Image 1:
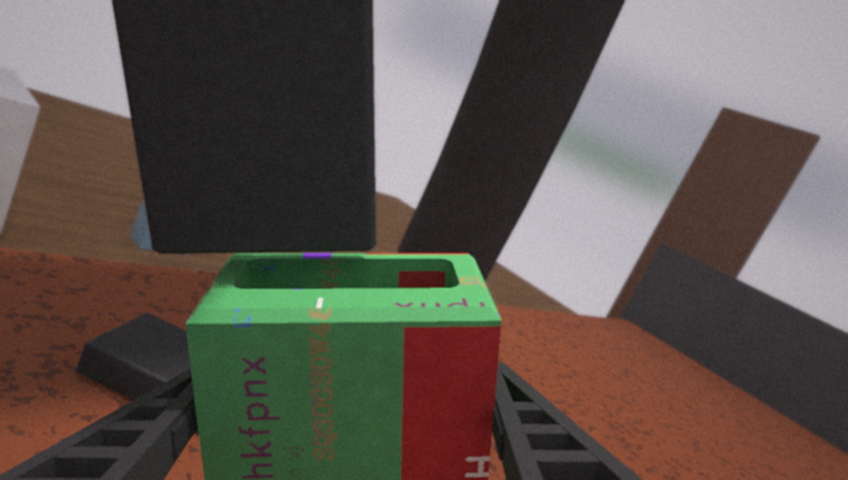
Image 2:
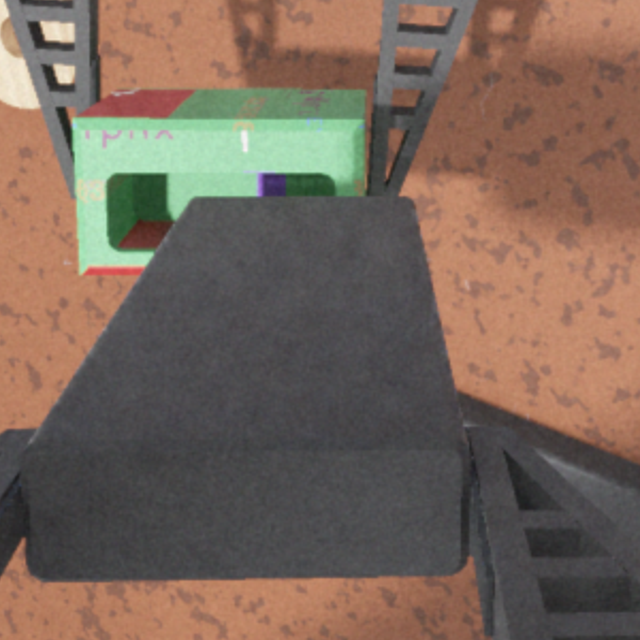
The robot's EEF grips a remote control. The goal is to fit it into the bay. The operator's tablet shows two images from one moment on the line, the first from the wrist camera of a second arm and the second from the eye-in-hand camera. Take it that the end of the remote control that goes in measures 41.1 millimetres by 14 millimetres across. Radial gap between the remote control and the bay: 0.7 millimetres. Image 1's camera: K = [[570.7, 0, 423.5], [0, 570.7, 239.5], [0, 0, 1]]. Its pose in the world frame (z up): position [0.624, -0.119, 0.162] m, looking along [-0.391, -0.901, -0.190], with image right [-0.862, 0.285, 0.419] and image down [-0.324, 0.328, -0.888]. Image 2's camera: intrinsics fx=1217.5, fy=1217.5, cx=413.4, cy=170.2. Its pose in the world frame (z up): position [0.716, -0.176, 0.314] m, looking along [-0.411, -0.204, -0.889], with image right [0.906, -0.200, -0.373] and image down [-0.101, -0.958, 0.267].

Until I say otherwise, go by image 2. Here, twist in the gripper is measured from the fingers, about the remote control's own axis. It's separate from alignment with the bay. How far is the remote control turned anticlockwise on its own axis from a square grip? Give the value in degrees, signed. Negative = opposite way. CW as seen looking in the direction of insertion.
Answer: 0
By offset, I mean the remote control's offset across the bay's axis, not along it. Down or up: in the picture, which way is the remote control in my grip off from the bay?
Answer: down
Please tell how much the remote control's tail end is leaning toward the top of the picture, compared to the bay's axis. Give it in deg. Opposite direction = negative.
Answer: 1
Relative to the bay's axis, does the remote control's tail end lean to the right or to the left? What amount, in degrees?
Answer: 1 deg right
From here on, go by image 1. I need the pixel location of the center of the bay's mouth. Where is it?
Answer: (349, 272)
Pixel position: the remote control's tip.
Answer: (271, 241)
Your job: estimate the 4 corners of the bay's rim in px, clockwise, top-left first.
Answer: (247, 258), (451, 258), (461, 288), (230, 289)
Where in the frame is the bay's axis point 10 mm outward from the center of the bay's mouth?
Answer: (348, 224)
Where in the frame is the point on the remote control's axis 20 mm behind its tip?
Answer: (262, 139)
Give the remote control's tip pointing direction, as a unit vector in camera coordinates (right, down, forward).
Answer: [-0.02, 0.94, 0.35]
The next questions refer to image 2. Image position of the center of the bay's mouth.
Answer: (221, 213)
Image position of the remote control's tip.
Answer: (302, 232)
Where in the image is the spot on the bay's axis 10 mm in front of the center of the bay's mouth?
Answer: (214, 226)
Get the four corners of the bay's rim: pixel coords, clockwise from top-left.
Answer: (104, 172), (335, 172), (336, 252), (107, 252)
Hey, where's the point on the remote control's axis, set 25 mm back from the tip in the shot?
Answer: (295, 268)
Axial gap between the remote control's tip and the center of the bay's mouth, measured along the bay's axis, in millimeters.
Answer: 5.8 mm
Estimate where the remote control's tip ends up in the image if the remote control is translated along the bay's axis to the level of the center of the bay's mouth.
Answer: (303, 224)
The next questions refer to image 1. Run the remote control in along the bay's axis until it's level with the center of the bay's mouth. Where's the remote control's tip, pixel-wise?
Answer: (272, 268)
